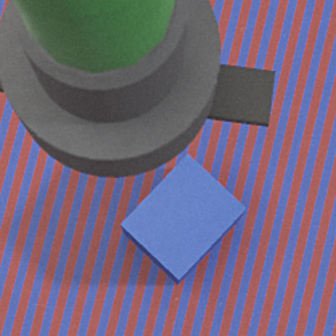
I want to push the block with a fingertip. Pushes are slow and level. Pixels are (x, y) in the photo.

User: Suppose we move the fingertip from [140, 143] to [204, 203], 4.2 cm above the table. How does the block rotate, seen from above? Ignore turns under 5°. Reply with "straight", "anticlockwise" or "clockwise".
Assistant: clockwise
